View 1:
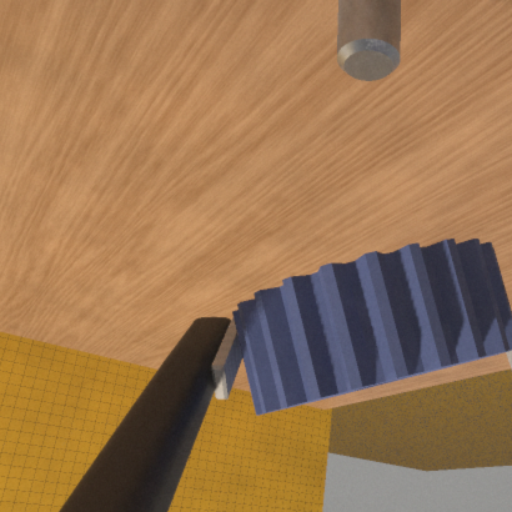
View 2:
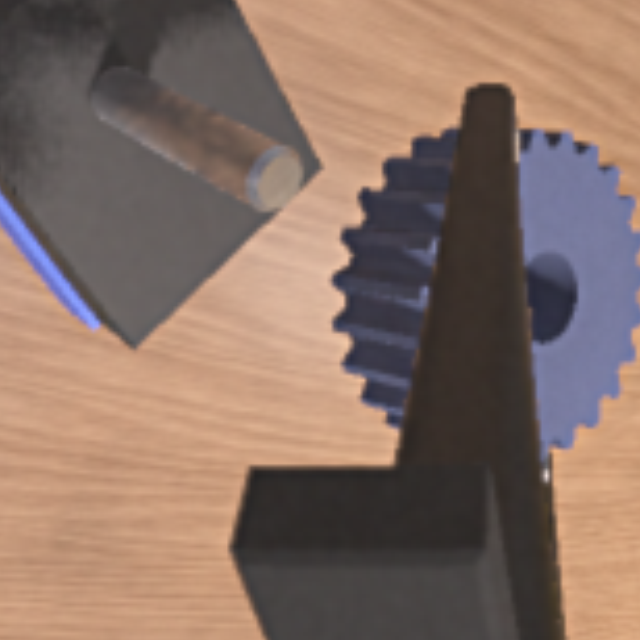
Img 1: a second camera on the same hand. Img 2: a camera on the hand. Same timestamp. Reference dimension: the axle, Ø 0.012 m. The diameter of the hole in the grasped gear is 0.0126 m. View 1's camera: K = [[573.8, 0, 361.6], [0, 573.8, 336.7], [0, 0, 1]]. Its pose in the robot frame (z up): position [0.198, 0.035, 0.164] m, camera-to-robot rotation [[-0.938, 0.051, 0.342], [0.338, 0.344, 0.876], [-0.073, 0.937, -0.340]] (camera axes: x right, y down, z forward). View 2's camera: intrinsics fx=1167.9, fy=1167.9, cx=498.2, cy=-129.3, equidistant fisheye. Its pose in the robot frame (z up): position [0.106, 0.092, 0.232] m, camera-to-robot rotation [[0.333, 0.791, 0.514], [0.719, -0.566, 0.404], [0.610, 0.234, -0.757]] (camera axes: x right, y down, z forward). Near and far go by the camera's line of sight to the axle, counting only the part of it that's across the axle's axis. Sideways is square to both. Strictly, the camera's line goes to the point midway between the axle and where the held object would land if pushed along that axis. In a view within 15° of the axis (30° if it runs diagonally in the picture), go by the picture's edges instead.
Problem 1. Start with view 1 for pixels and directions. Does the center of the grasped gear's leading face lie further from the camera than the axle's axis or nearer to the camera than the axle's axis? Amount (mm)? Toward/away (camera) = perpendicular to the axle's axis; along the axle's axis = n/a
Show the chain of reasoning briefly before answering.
View 1: leading end at (363, 285), axle at (368, 66)
View 2: leading end at (455, 284), axle at (280, 181)
Let g be the gap along the axis, d the offset away from view 1's camera, and s the offset to the right in view 1
s ≈ -0.1 mm
In view 1 it looks 34.2 mm out along the axis: 0.83 g + 0.56 d = 34.2
In view 2 it looks 2.1 mm across the axis (down is positive): -0.75 d - 0.67 s = 2.1
Solving: g = 43.0 mm, d = -2.7 mm
So: 2.7 mm nearer
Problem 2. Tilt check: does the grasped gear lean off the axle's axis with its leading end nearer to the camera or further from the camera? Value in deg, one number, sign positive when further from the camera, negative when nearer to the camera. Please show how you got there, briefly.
If it were straight, the grasped gear would be seen about 76° from end-on
It's seen about 80° from end-on
Its tail end leans 80 - 76 = 4° further from the camera, so its leading end points nearer to the camera
So: -4
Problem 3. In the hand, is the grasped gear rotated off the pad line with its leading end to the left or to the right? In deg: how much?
16 deg left
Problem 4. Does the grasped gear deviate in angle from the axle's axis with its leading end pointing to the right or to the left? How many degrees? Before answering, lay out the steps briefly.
Leading end at (363, 285)
10 mm back along its center line: (378, 341)
If it were straight, that would be at (362, 342)
The difference has a component of 15.5 px to the right
At about 5.87 px/mm, that's 15.5 / 5.87 = 2.6 mm
Its tail end leans asin(2.6 / 10) = 15° that way, so its leading end points to the left
So: 15 deg left
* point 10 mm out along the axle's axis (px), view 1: (367, 115)
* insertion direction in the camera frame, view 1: [0.02, -0.99, 0.16]
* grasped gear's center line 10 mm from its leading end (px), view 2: (507, 292)
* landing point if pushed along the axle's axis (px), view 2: (267, 189)
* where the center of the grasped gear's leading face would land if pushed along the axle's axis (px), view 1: (367, 57)
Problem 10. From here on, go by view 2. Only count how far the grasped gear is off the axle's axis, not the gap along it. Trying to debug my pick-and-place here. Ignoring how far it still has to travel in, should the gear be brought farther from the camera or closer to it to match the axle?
Farther
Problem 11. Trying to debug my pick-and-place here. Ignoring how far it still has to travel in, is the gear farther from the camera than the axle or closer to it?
Closer
